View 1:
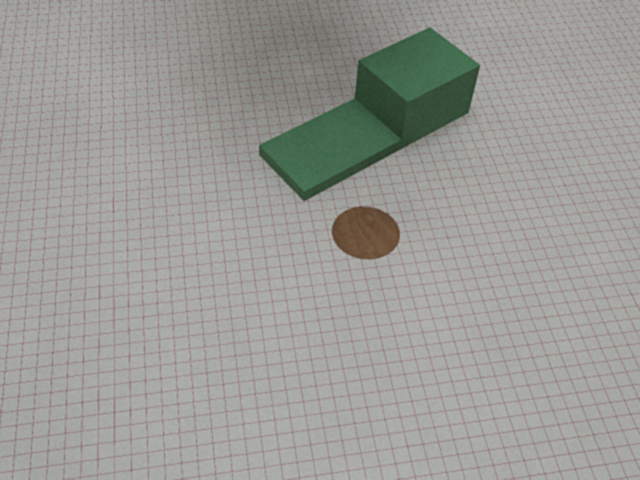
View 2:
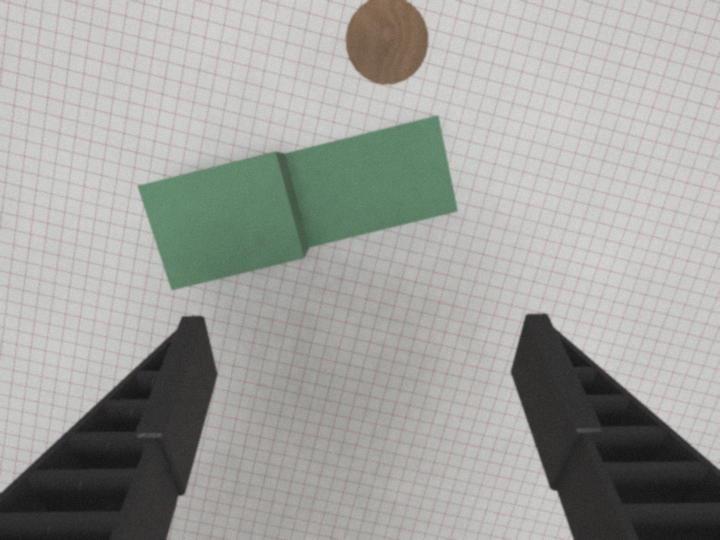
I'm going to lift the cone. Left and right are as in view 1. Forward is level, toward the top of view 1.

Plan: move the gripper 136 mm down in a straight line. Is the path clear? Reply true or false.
false
